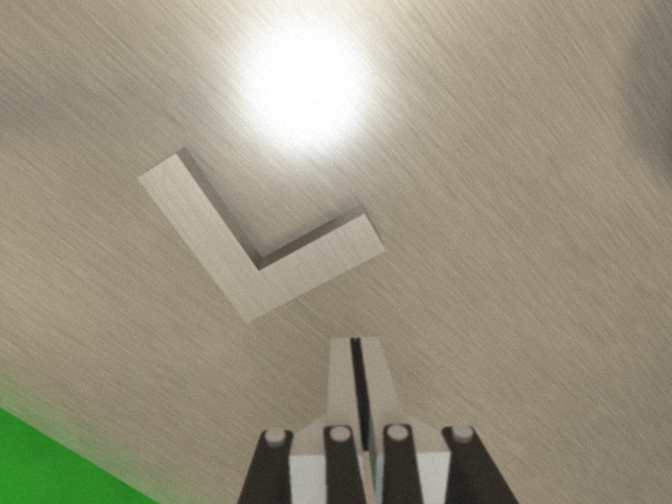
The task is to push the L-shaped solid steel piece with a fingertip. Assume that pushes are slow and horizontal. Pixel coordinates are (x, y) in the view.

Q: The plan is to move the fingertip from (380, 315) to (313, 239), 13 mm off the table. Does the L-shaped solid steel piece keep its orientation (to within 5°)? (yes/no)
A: no
